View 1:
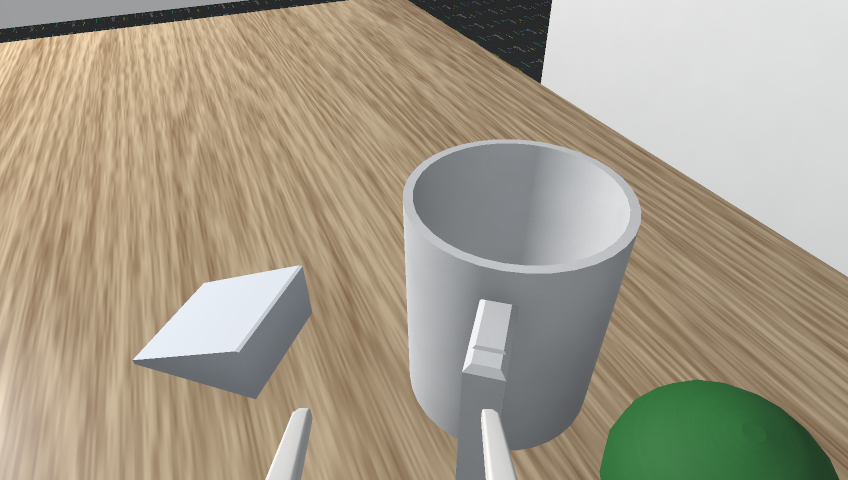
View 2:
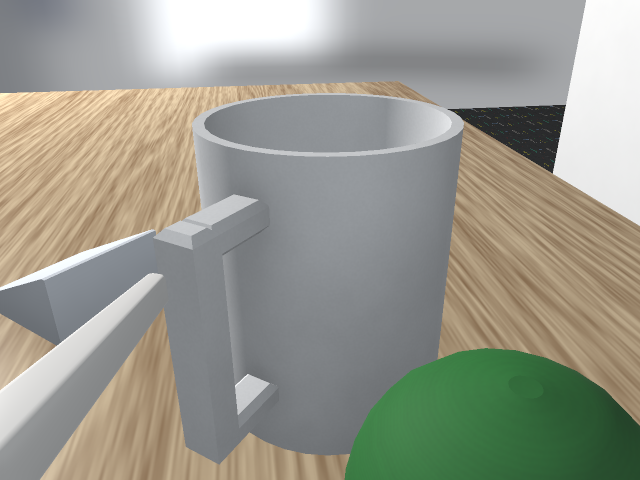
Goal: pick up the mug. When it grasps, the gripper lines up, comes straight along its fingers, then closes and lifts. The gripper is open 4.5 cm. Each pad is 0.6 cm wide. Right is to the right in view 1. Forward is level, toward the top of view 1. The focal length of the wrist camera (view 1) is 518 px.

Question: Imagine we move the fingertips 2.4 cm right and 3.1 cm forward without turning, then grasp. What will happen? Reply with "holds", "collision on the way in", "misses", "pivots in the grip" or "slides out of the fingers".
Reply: holds

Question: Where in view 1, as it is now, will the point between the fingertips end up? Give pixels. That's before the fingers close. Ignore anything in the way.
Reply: (477, 325)
